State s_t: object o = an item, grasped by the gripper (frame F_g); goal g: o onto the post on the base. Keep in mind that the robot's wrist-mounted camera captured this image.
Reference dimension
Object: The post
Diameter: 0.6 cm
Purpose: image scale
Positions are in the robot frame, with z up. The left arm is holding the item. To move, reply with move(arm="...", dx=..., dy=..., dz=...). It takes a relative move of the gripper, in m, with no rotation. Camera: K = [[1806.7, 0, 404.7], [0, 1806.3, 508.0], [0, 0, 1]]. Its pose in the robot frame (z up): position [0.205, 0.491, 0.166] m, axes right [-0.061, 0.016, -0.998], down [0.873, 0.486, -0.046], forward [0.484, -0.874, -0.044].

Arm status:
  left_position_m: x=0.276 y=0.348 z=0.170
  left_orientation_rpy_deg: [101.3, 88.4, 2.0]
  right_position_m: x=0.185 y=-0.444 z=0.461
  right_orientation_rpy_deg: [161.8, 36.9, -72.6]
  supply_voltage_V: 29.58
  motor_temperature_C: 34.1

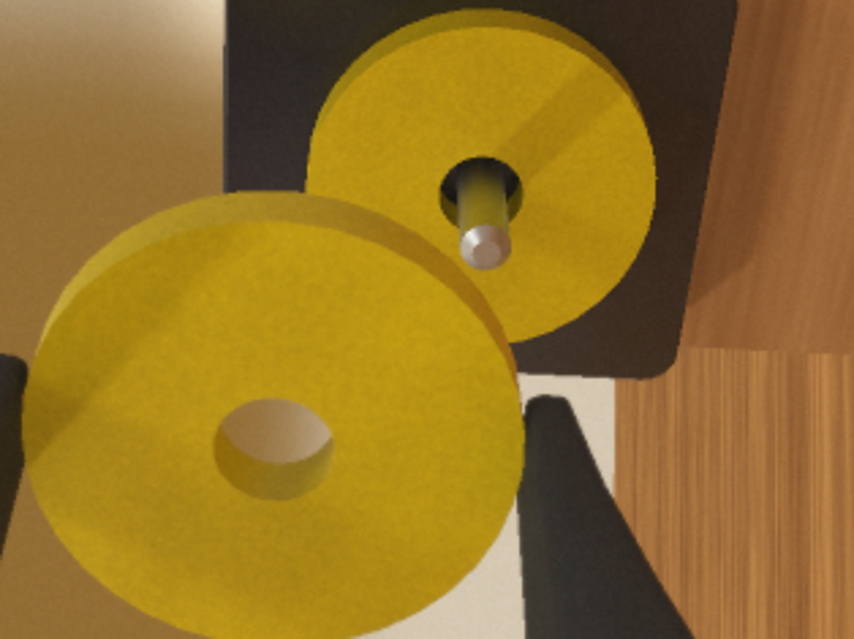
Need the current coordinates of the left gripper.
x=0.276 y=0.348 z=0.170
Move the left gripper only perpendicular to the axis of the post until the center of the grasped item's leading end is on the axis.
move(arm="left", dx=0.011, dy=-0.001, dz=-0.022)
